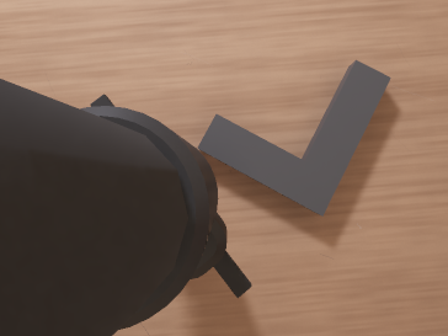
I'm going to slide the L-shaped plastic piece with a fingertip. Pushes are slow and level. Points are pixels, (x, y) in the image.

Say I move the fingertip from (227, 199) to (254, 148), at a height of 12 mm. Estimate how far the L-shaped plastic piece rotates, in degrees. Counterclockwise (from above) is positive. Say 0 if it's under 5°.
-17
